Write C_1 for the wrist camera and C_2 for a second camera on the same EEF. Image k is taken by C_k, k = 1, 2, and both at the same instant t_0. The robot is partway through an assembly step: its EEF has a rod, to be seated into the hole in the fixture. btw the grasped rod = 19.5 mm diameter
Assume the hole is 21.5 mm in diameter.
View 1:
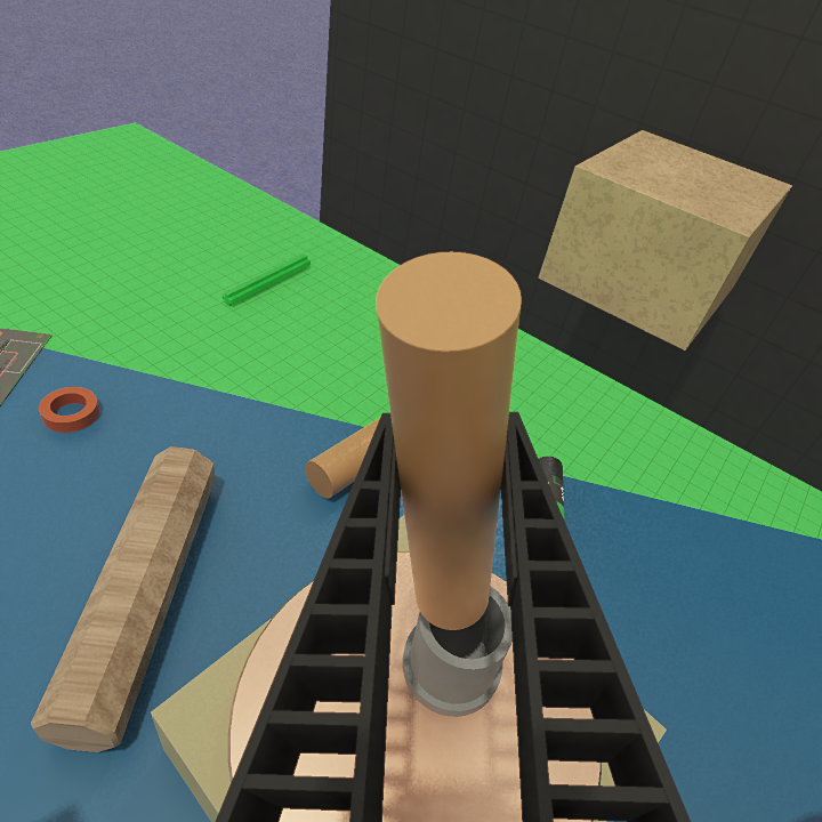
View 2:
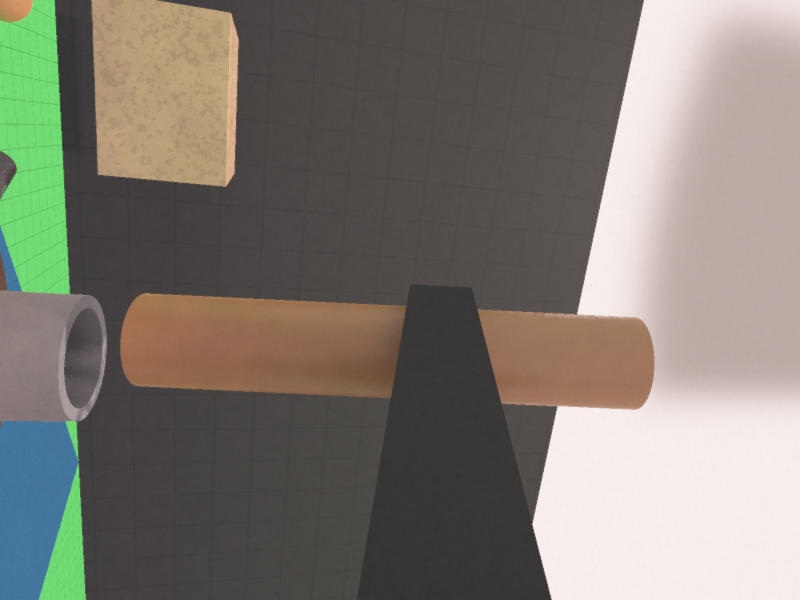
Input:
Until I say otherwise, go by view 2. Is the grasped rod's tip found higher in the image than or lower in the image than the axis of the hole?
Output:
Higher

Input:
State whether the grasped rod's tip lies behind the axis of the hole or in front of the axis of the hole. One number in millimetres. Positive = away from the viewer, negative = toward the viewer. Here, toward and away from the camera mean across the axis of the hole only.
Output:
-4.4

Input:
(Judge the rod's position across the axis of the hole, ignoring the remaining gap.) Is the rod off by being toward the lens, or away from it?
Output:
Toward the lens, 4.4 mm.

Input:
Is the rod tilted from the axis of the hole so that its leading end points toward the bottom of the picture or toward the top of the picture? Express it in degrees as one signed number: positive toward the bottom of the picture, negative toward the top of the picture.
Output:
-0.6

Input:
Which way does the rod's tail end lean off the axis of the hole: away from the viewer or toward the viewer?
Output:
Toward

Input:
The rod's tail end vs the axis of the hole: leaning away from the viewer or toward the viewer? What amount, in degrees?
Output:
10.4° toward

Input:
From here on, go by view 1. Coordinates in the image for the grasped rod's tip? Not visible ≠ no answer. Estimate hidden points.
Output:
(452, 593)

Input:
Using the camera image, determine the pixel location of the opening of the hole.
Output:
(467, 620)

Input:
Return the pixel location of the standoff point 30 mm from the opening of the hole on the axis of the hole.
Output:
(486, 566)

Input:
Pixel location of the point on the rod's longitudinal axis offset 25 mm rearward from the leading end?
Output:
(451, 552)

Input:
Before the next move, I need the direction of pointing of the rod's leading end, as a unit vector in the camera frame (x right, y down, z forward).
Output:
[0.06, 0.61, 0.79]

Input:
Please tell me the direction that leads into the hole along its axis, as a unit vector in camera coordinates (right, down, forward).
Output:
[-0.10, 0.69, 0.72]

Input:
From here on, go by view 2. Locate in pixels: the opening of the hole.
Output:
(85, 357)

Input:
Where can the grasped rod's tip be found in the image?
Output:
(143, 339)

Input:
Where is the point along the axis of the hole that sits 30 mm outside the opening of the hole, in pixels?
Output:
(230, 362)

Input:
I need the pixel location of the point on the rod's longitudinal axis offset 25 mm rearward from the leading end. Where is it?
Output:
(261, 345)

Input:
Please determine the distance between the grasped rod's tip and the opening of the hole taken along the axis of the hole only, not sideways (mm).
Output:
12.5

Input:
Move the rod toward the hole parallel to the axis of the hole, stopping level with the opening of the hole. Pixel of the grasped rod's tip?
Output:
(79, 336)

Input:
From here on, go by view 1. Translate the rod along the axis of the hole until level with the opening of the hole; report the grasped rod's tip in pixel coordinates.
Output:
(445, 614)
